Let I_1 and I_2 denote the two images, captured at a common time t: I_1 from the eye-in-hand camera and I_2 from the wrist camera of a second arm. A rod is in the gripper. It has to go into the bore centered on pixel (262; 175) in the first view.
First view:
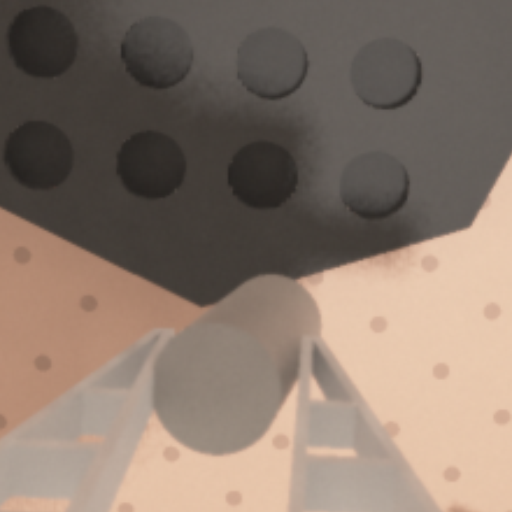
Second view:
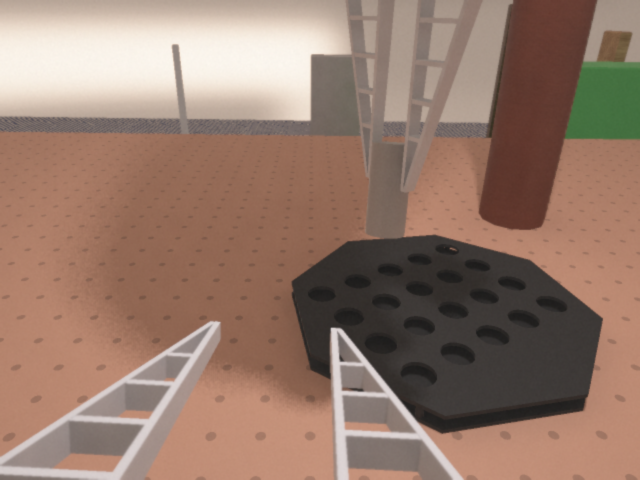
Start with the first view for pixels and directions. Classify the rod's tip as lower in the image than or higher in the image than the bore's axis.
Lower
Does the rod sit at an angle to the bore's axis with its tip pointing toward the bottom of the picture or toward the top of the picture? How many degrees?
8° down
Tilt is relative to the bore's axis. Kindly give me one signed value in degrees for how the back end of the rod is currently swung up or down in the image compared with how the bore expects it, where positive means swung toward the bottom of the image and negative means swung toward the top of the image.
-8°
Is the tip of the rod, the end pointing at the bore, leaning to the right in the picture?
Yes
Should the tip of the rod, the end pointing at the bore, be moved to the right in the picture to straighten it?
No
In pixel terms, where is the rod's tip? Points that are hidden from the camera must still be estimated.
x=272, y=324
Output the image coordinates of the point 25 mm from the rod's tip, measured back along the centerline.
x=248, y=351
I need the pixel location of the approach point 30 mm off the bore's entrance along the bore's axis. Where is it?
x=254, y=195
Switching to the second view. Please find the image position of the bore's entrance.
x=380, y=342
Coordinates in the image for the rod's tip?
x=384, y=233
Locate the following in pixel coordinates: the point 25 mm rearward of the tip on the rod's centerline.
x=388, y=189
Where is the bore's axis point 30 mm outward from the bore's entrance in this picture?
x=384, y=306
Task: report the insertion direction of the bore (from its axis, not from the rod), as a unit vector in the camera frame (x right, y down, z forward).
[-0.02, 0.90, 0.44]
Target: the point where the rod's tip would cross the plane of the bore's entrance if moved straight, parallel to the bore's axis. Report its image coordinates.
x=373, y=359
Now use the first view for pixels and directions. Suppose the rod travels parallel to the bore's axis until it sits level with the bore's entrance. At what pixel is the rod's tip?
x=290, y=223
